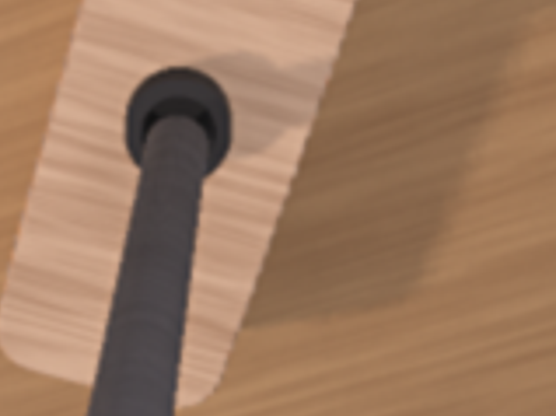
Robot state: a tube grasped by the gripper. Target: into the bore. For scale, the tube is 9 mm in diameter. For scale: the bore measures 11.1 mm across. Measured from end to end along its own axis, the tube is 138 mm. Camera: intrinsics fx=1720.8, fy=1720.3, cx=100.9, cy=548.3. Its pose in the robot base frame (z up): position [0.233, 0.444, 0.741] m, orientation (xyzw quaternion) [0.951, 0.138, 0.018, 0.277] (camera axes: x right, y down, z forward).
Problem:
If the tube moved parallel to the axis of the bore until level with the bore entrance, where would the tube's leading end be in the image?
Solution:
(177, 138)
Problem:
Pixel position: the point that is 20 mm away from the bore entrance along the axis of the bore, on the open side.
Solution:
(177, 181)
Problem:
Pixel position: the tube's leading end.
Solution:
(177, 147)
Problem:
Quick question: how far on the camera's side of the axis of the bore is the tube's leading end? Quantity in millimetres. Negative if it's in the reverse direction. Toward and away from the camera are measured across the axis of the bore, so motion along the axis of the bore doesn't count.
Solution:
-0.7
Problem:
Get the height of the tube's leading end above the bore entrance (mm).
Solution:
3.7
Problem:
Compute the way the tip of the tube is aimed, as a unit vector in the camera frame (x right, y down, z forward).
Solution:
[0.10, -0.53, 0.84]
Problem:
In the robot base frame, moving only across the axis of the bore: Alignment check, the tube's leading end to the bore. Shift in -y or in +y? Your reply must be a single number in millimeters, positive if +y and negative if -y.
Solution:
0.8
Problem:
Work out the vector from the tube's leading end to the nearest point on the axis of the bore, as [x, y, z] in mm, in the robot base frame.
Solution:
[0.0, 0.8, 0.0]
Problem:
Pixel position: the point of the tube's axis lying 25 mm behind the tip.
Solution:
(166, 210)
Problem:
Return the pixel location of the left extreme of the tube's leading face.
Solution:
(145, 146)
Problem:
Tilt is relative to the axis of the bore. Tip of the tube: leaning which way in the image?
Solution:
Right
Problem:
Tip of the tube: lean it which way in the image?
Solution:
Left
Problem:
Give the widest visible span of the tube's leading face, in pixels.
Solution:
62
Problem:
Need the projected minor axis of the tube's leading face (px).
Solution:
60
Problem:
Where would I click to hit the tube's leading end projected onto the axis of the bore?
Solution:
(178, 142)
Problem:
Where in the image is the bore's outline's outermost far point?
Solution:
(177, 170)
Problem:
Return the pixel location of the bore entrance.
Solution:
(178, 133)
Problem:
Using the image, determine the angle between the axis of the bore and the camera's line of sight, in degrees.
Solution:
19
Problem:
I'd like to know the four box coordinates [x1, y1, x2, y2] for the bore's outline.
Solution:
[140, 96, 216, 170]
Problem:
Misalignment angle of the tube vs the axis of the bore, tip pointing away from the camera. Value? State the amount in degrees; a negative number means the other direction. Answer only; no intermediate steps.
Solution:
0
